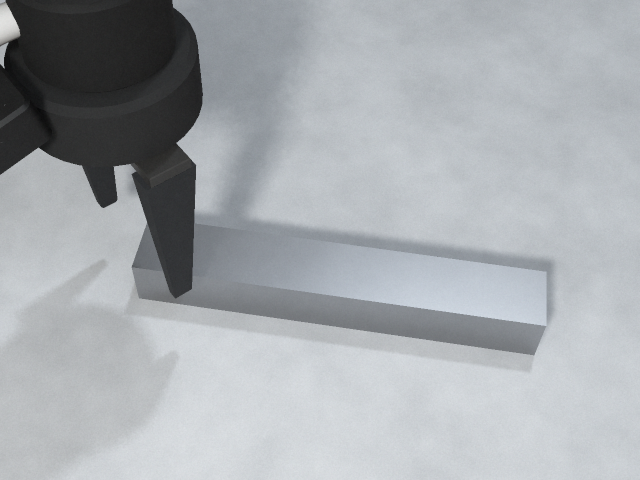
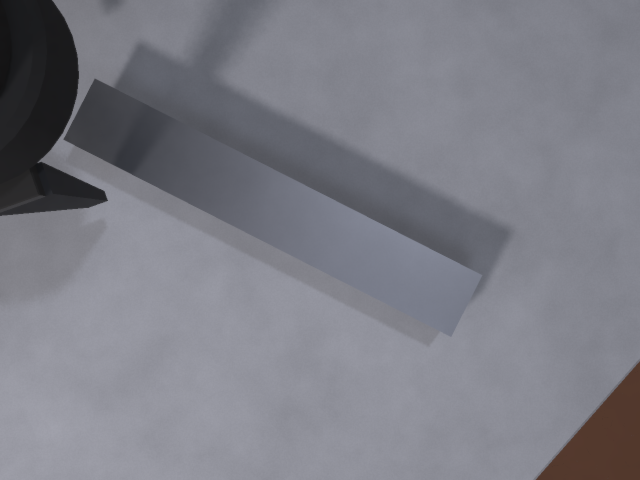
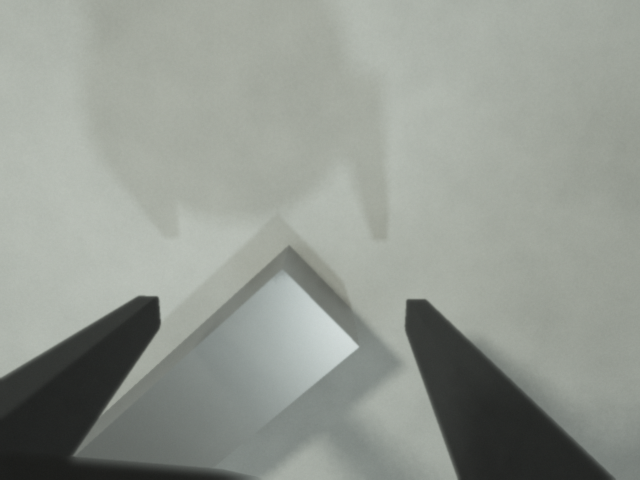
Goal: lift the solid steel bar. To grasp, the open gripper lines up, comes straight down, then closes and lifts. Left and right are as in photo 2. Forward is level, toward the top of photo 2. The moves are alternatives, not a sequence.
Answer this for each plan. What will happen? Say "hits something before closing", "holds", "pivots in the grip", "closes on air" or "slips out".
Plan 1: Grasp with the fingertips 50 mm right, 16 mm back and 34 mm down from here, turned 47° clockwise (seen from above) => pivots in the grip
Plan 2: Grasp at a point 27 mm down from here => slips out
